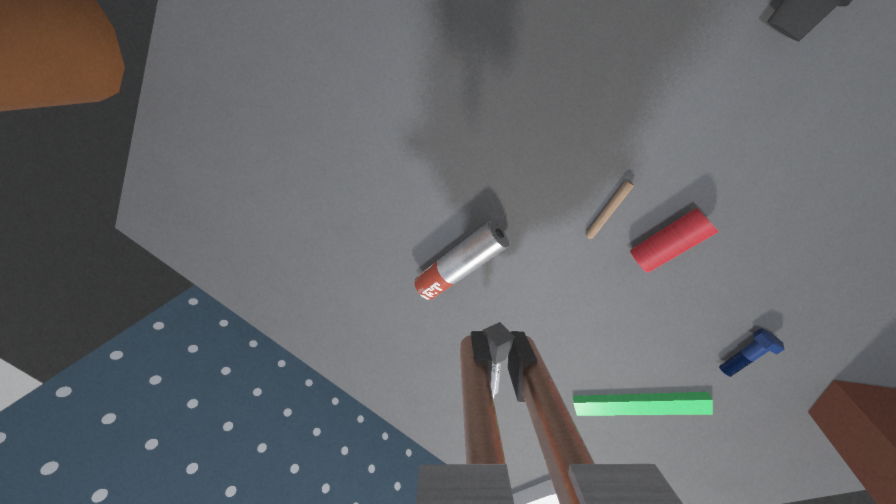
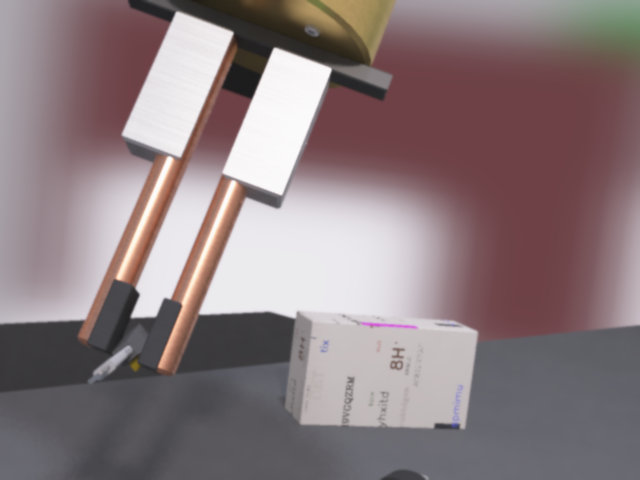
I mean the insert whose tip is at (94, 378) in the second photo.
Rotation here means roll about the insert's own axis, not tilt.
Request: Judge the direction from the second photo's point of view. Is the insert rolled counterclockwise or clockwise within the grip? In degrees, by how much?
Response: clockwise, 31°

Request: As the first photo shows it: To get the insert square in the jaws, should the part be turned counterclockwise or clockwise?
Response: clockwise

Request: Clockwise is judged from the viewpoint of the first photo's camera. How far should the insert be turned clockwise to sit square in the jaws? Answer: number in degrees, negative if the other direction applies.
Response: 31

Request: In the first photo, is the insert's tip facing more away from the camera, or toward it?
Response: away
